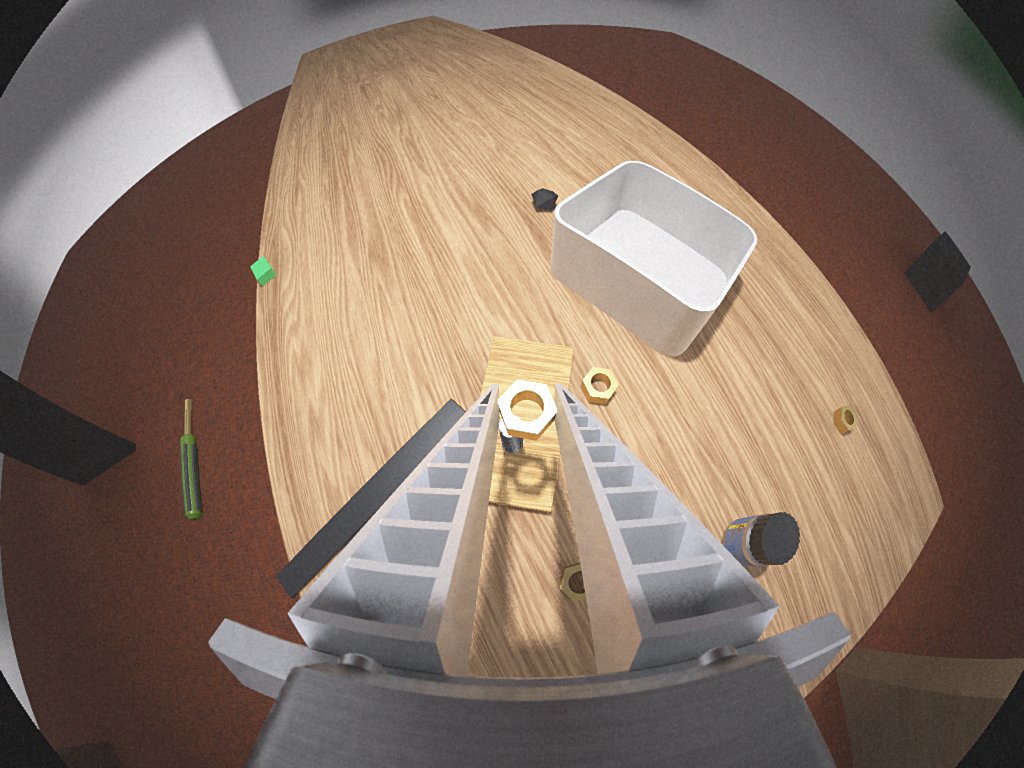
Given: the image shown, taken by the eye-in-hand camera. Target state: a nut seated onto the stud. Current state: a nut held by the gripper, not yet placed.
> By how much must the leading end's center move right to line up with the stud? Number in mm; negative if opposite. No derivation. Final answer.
-7.0
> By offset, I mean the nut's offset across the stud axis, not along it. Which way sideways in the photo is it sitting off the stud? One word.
right
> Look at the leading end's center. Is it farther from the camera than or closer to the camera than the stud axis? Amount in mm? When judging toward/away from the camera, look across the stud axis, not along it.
5.2 mm closer
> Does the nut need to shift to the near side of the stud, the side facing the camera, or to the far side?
far
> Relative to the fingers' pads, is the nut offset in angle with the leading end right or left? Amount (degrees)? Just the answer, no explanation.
0°
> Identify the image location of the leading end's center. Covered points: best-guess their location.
(526, 415)
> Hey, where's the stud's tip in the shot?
(510, 426)
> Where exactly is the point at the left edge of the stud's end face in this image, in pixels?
(498, 426)
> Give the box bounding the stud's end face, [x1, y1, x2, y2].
[498, 414, 522, 437]
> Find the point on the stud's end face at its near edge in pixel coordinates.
(511, 437)
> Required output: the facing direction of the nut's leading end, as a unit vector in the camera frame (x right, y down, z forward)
[0.03, 0.41, 0.91]
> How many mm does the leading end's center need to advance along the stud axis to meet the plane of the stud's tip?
30.2 mm
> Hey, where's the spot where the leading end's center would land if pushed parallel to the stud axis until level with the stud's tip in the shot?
(526, 436)
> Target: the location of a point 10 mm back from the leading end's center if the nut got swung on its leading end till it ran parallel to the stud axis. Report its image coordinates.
(527, 406)
